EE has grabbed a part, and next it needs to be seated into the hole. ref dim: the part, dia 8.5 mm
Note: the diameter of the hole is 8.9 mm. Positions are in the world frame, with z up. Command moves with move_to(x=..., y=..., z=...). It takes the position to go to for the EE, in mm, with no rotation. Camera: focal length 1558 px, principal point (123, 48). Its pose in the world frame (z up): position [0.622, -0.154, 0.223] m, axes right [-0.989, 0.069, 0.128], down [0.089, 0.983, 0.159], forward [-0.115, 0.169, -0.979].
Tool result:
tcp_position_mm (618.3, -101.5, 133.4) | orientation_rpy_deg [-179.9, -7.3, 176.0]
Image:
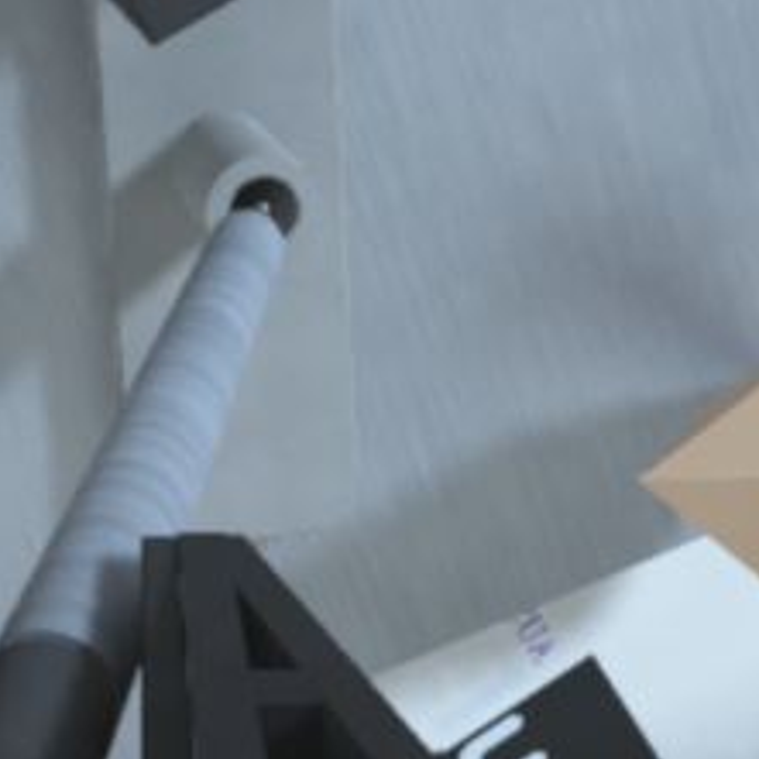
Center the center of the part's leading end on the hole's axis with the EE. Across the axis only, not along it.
move_to(x=617.7, y=-100.0, z=133.4)
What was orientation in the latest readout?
[-179.9, -7.3, 176.0]
